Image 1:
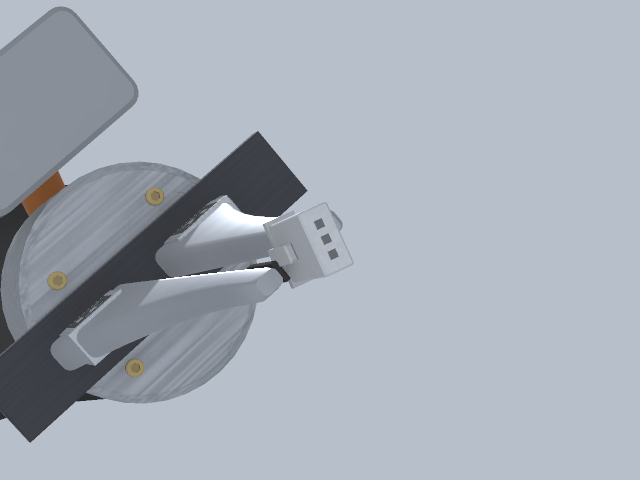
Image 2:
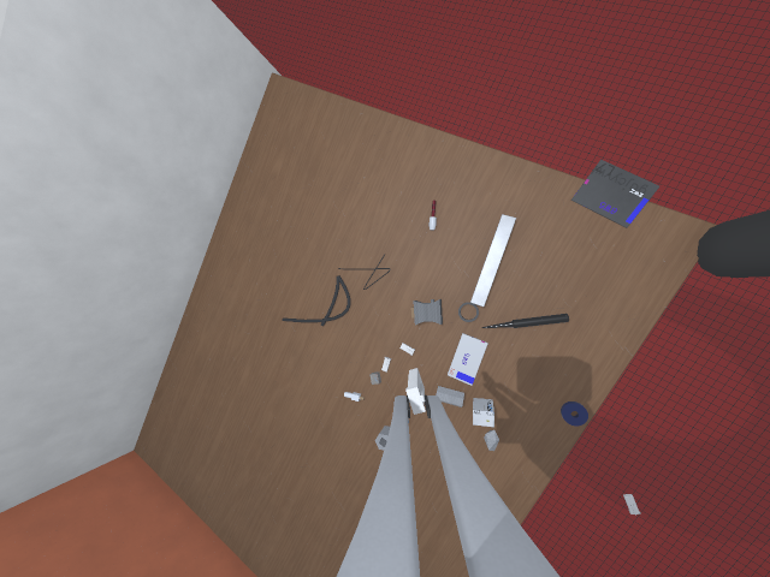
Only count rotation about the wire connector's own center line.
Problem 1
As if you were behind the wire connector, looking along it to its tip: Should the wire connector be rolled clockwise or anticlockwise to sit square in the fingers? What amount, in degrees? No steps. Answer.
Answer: clockwise, 17°

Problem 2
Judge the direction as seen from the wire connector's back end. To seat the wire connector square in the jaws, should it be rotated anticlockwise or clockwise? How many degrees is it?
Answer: clockwise, 17°

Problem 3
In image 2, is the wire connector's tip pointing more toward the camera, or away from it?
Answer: away
